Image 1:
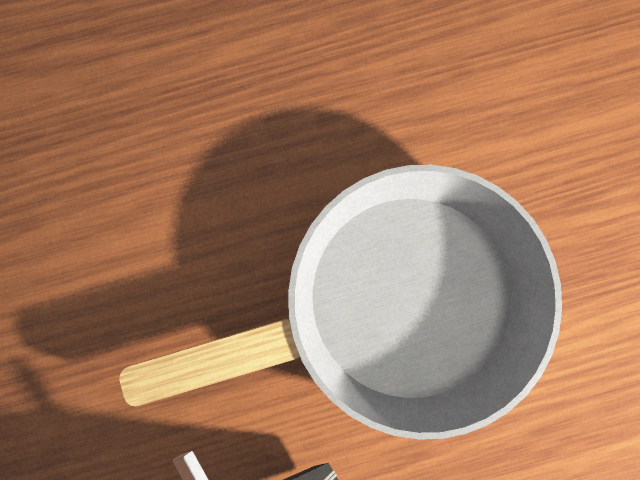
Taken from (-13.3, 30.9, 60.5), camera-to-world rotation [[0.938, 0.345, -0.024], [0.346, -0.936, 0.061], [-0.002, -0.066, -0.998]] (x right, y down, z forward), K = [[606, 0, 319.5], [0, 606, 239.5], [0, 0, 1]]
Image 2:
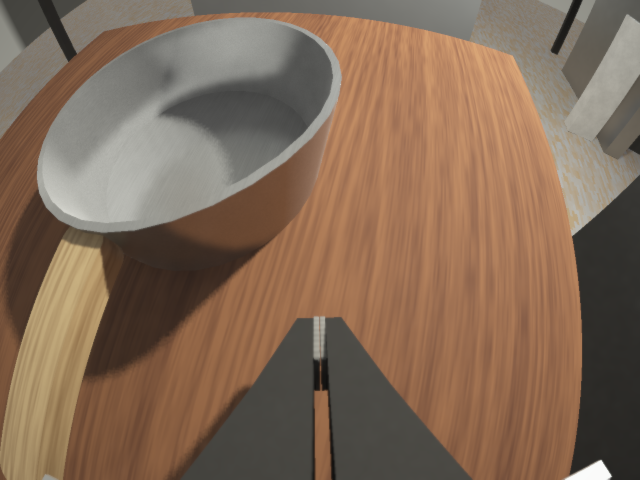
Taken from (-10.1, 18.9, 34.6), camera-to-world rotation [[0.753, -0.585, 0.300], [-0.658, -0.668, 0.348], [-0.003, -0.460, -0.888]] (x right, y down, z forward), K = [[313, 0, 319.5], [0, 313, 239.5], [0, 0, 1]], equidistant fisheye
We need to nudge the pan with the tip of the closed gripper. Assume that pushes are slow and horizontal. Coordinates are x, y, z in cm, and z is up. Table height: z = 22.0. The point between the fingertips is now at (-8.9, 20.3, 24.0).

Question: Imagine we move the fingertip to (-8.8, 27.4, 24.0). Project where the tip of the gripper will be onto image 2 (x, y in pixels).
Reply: (213, 201)

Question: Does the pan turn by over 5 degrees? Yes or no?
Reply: No

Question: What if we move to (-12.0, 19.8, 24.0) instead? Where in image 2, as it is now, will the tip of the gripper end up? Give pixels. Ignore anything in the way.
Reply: (258, 401)

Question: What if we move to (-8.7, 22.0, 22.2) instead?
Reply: (296, 306)

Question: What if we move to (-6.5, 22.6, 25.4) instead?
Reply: (330, 227)

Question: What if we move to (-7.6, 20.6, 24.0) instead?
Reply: (341, 302)
